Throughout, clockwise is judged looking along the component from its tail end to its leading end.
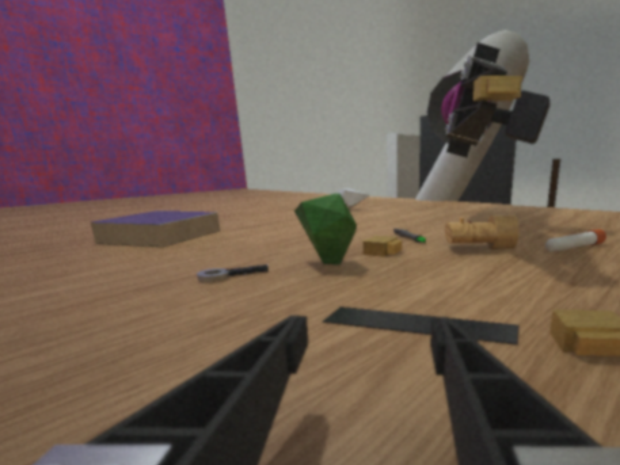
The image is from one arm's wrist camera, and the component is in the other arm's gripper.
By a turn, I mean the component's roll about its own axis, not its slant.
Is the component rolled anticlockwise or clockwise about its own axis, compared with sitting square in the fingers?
Clockwise
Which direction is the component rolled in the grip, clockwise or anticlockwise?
Clockwise
